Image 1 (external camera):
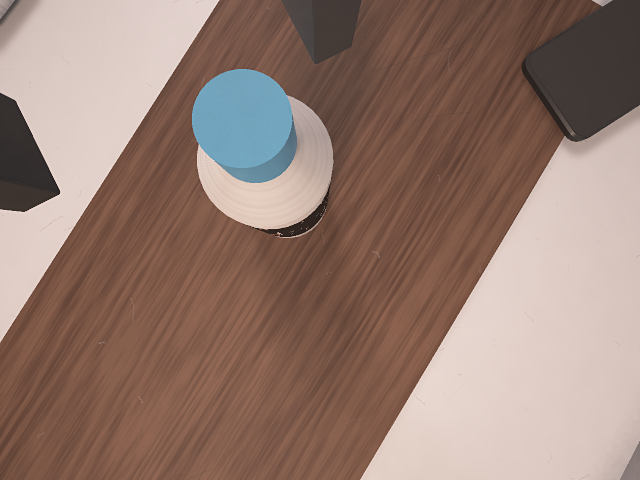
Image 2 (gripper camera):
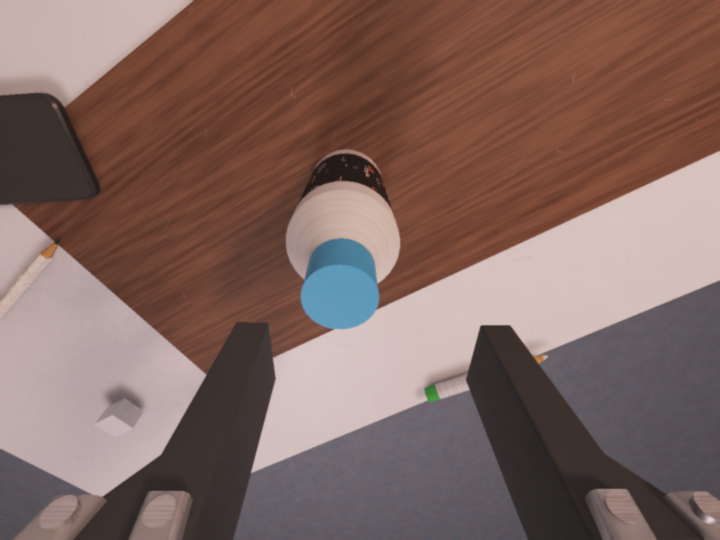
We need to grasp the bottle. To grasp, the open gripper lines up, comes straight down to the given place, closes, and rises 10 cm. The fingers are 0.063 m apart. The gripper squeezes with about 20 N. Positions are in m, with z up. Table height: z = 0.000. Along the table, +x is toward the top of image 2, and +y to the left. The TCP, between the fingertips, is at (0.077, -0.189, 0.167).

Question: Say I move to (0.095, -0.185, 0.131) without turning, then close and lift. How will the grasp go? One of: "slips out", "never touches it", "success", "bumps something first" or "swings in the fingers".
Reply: success

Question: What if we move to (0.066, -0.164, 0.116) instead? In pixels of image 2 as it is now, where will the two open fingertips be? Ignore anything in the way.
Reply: (246, 293) and (381, 295)

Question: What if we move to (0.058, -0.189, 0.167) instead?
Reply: (279, 394) and (463, 395)

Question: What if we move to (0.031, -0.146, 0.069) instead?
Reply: (248, 298) and (346, 299)

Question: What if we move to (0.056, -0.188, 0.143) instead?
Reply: (288, 350) and (442, 351)

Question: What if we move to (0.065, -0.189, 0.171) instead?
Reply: (274, 390) and (470, 391)

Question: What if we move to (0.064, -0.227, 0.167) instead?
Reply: (392, 380) and (577, 381)

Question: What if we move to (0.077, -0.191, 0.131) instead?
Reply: (295, 289) and (449, 291)

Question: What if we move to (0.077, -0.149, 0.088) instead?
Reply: (228, 245) and (349, 247)
